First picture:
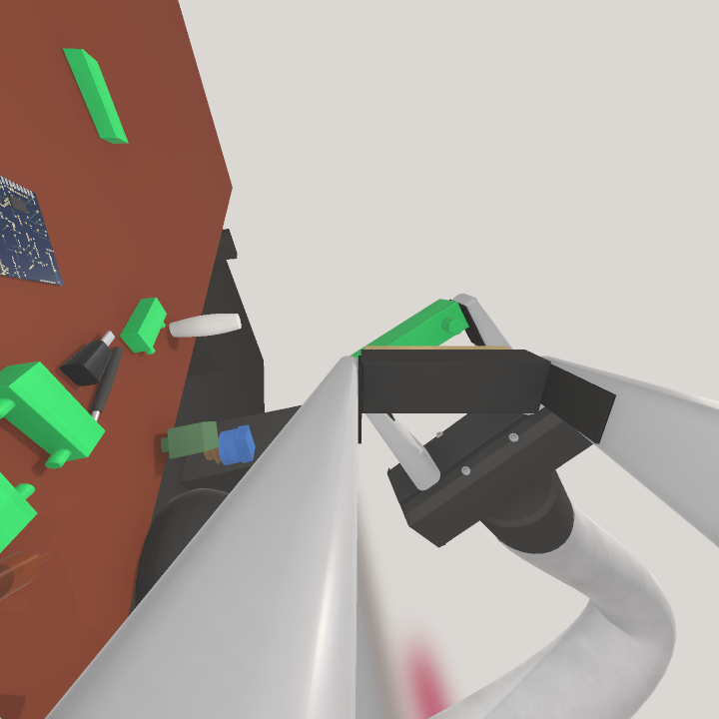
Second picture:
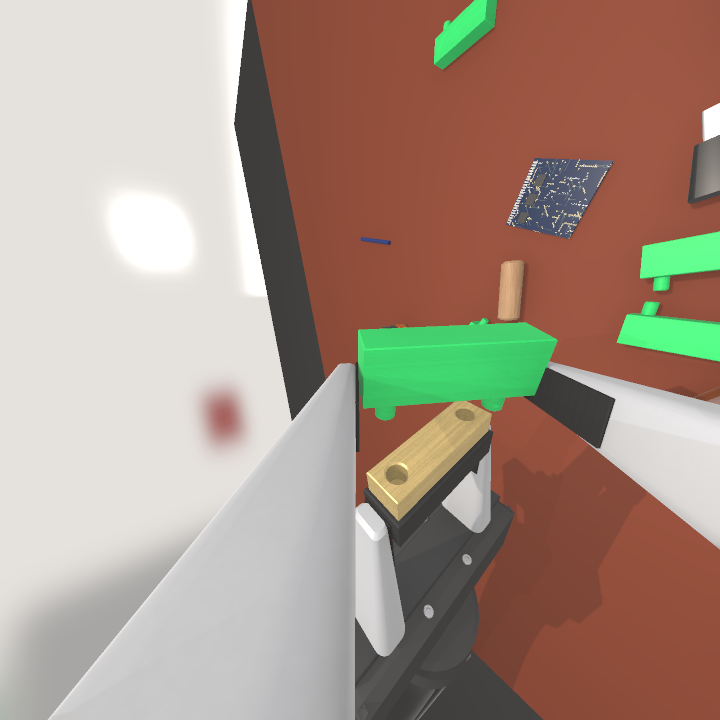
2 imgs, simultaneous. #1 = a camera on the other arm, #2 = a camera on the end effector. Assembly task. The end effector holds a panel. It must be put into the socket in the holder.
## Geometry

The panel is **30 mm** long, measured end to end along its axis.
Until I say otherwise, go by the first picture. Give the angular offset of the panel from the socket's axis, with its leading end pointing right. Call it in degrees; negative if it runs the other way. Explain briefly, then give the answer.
Leading end at [417, 351]
20 mm back along its center line: [405, 342]
If it were straight, that would be at [409, 340]
The difference has a component of 4.6 px left
At about 1.95 px/mm, that's 4.6 / 1.95 = 2.4 mm
Its rear end leans asin(2.4 / 20) = 7° that way, so its leading end points right
Final answer: 7
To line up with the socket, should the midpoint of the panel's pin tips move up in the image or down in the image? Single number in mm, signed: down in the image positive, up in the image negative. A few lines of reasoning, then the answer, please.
Leading end at [417, 351], socket at [432, 363]
Gap along the axis ≈ 12.0 mm
Pushed straight in, it lands at [424, 360]
Its miss has a component of 2.8 px up in the image
Scale that way ≈ 2.39 px/mm
Offset = 2.8 / 2.39 = 1.2 mm
Final answer: 1.2
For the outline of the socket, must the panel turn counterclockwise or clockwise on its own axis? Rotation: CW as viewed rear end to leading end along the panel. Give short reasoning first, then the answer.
Across its leading end, its midline runs from [373, 379] to [463, 323]
Matched to the socket, that would run from [365, 353] to [467, 350]
So it's rolled about 32° clockwise
Final answer: counterclockwise
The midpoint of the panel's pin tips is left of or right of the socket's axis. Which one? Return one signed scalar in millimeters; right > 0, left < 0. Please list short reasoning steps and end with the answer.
Leading end at [417, 351], socket at [432, 363]
Gap along the axis ≈ 12.0 mm
Pushed straight in, it lands at [424, 360]
Its miss has a component of 8.7 px left
Scale that way ≈ 2.52 px/mm
Offset = 8.7 / 2.52 = 3.5 mm
Final answer: -3.5
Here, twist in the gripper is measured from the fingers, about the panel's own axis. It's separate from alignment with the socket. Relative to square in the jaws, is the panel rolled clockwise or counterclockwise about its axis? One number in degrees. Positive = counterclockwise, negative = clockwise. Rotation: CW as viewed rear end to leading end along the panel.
6
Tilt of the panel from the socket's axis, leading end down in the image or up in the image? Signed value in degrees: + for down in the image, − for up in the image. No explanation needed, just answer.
-2
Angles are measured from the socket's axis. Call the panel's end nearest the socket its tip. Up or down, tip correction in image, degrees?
Down 2°
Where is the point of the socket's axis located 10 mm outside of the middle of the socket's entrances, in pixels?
[426, 355]
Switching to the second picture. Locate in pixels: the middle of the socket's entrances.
[434, 440]
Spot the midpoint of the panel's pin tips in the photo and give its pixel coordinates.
[439, 410]
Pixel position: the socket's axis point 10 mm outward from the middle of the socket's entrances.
[435, 420]
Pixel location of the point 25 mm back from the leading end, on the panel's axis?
[451, 348]
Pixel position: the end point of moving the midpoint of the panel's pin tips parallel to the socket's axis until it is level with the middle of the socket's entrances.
[437, 433]
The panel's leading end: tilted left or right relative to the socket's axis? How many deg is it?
left, 6 degrees
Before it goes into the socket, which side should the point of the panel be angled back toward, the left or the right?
It should be angled back toward the right.
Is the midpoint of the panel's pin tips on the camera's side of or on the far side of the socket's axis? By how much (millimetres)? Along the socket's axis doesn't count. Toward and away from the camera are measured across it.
far side, 3.5 mm
